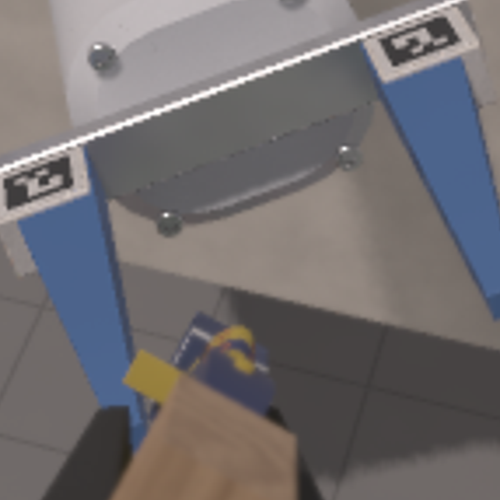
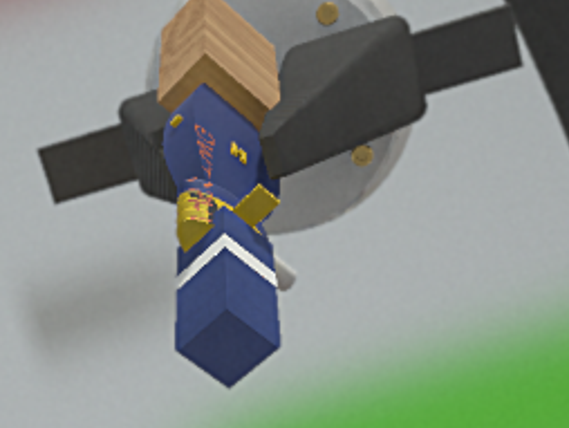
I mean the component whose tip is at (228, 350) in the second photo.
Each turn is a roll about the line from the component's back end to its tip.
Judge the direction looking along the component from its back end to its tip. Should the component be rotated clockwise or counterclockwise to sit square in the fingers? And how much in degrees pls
30° counterclockwise
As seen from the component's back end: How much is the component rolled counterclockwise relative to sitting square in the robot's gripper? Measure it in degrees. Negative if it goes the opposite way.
-30
